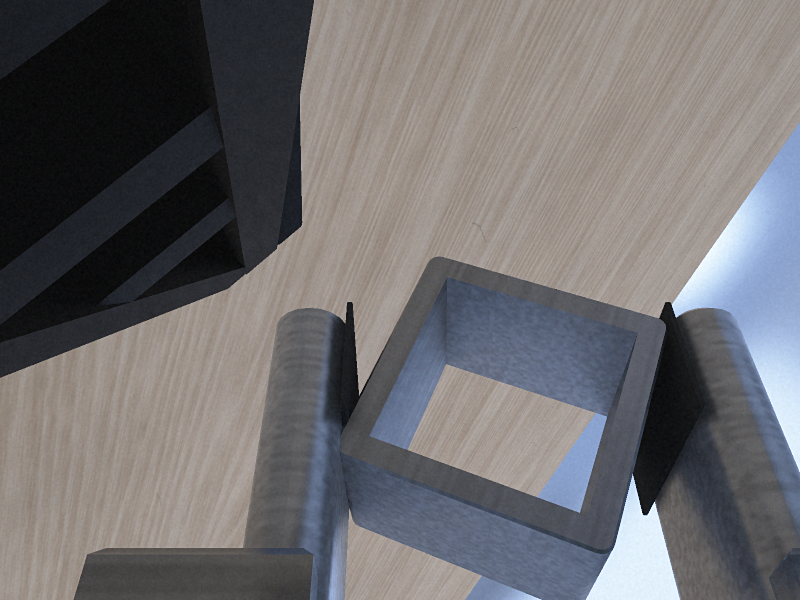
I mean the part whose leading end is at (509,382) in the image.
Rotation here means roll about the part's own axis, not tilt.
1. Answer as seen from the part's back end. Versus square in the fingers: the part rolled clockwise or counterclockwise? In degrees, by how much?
22.8 deg counterclockwise
